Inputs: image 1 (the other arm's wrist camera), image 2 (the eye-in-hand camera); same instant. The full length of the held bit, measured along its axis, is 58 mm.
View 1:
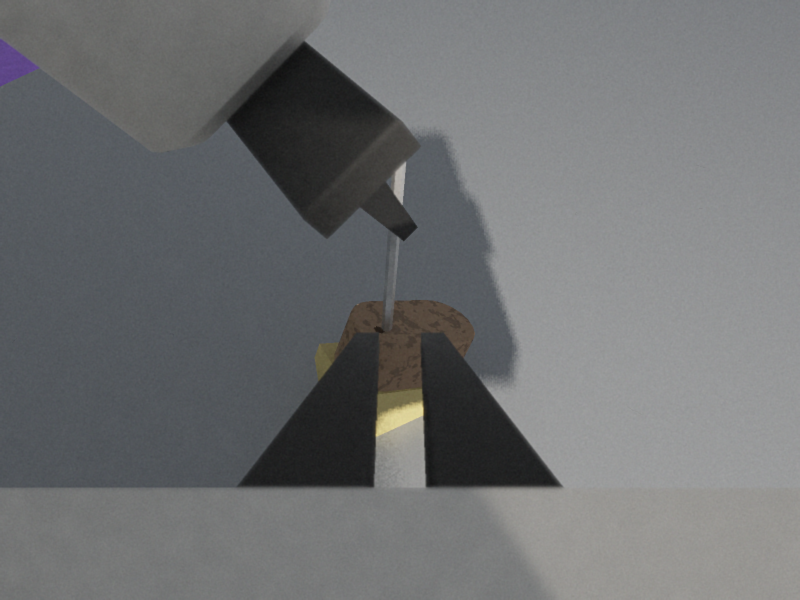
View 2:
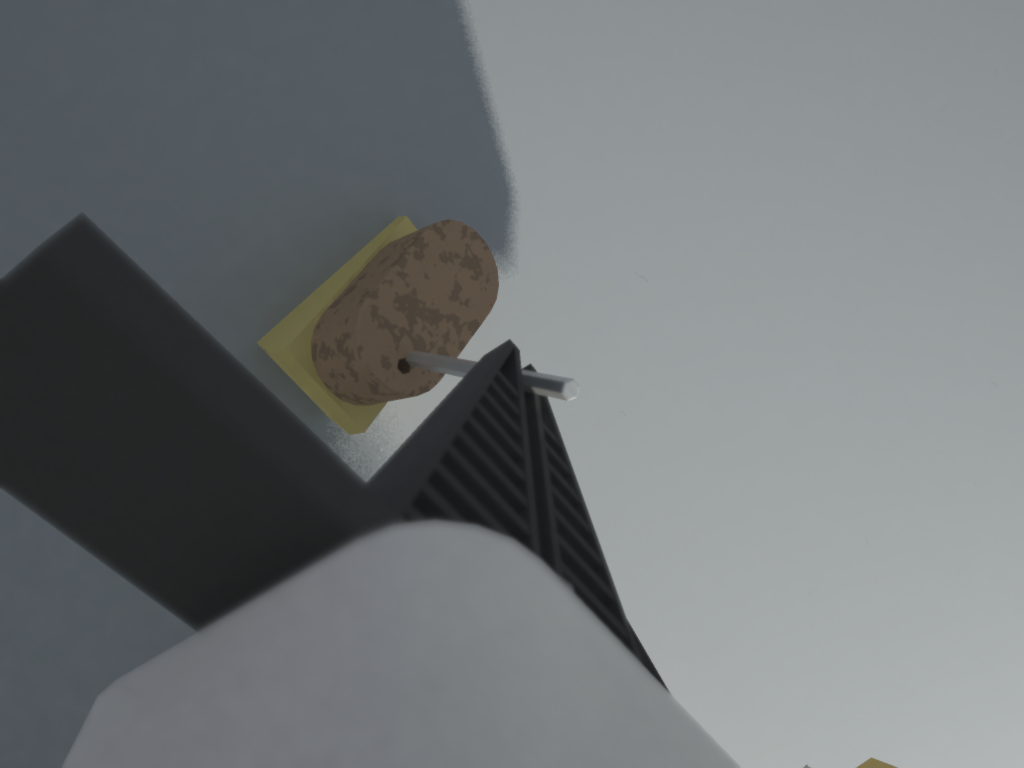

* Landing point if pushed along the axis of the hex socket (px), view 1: (386, 329)
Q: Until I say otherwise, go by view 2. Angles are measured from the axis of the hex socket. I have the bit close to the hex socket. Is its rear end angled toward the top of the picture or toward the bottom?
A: Bottom
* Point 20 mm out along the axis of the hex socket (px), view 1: (401, 276)
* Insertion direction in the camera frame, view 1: [-0.34, 0.80, 0.49]
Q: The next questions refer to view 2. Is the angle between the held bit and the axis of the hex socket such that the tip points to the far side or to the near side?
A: Far side
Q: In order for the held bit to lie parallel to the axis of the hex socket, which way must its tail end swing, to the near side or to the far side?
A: Far side
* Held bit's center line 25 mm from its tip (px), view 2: (467, 369)
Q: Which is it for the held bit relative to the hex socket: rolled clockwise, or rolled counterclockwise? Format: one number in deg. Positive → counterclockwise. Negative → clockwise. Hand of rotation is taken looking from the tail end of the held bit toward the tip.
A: 2
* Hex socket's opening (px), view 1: (379, 329)
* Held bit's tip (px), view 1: (386, 328)
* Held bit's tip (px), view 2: (412, 358)
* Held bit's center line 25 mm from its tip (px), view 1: (391, 264)
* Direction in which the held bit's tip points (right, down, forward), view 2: [-0.51, -0.11, 0.86]
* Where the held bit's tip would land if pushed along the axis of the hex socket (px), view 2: (411, 358)
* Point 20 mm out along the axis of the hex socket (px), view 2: (466, 351)
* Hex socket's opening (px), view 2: (404, 366)
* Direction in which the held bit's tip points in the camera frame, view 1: [-0.07, 0.75, 0.66]
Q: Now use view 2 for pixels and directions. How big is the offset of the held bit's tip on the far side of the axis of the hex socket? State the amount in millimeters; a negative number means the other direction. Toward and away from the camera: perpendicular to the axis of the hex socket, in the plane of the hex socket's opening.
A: 2.2
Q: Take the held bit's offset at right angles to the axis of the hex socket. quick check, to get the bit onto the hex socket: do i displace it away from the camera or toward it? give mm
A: toward the camera, 2.2 mm
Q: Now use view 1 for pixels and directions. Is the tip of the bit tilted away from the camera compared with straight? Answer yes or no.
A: yes
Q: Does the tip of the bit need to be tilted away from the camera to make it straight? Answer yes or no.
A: no
